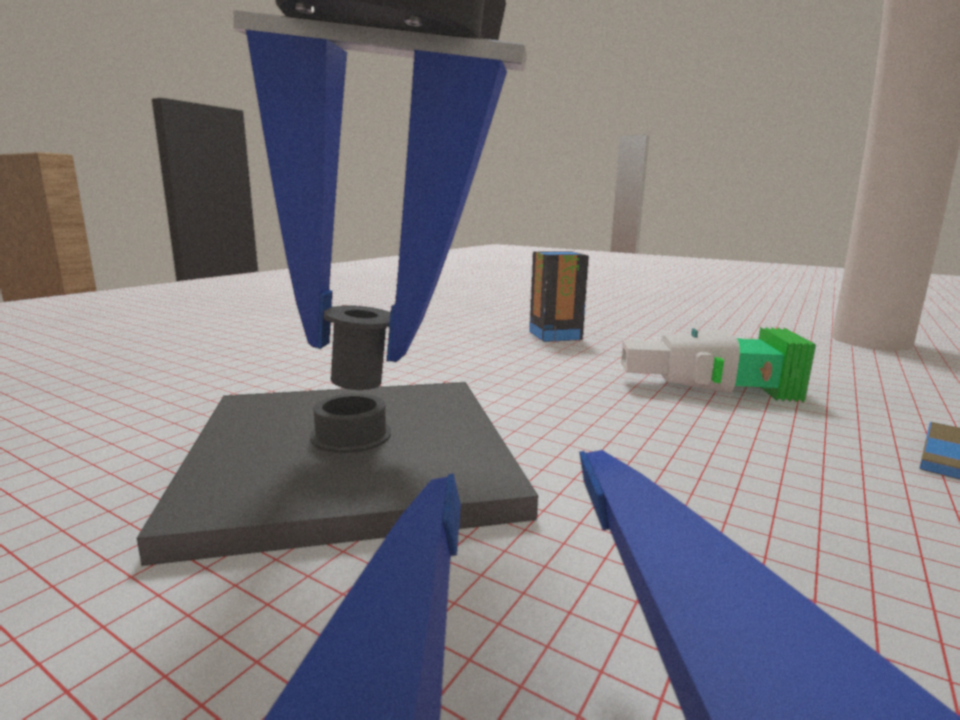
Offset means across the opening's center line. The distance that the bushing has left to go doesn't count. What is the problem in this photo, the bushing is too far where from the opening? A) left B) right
B

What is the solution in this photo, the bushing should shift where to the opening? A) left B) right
A

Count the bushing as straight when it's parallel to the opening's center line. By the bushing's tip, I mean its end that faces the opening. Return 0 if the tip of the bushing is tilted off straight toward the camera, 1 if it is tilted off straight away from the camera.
1

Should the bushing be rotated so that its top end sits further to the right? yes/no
no

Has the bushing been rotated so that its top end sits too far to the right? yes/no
yes

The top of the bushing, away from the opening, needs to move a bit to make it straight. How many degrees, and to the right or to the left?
6° to the left
